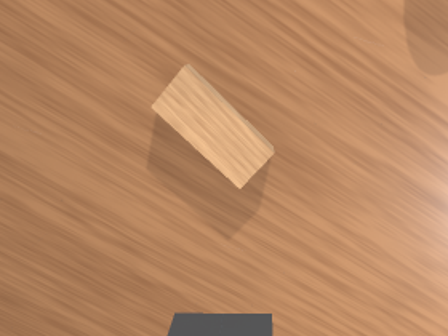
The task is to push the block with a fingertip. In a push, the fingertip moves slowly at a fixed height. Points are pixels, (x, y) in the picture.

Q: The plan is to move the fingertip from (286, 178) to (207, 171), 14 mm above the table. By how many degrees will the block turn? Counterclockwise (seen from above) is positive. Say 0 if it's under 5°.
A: -42
